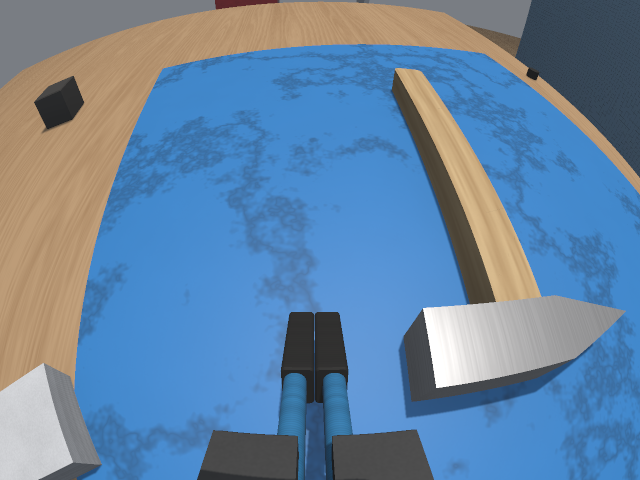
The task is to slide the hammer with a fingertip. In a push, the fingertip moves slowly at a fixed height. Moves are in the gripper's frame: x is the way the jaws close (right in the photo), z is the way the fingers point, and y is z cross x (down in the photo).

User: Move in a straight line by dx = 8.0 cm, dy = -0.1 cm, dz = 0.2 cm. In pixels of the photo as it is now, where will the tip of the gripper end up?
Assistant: (508, 311)

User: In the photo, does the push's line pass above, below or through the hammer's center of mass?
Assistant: Through it

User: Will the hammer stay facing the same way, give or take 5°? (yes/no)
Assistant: yes

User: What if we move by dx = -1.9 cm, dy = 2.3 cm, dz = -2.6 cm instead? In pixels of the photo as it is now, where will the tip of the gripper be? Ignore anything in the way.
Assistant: (257, 424)
